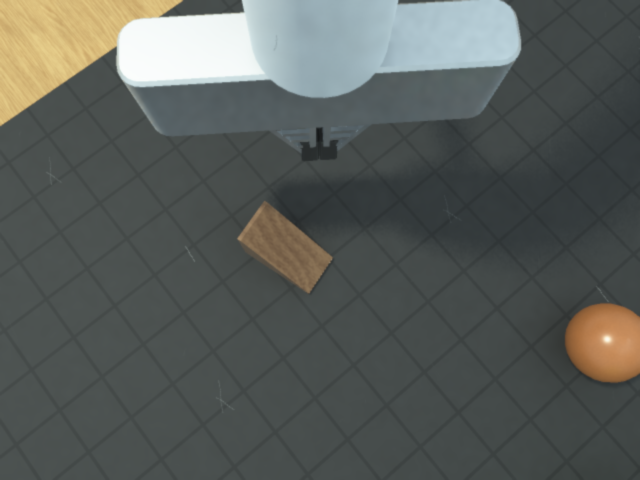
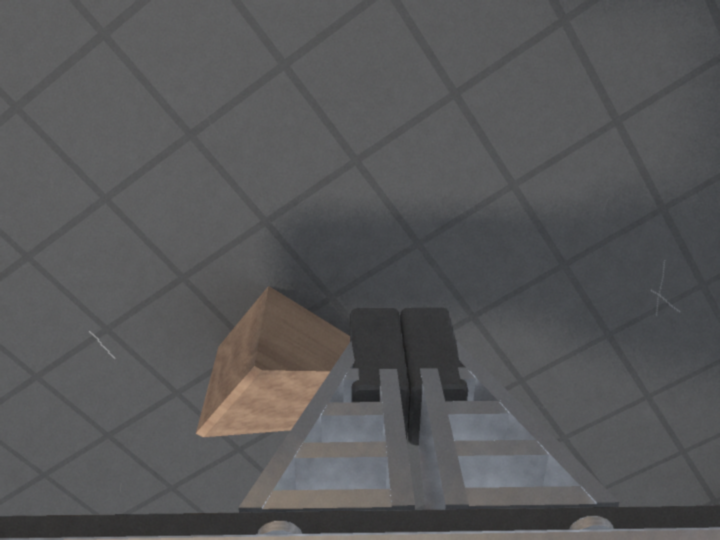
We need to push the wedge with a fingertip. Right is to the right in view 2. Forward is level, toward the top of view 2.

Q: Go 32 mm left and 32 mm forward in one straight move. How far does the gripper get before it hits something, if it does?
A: All the way
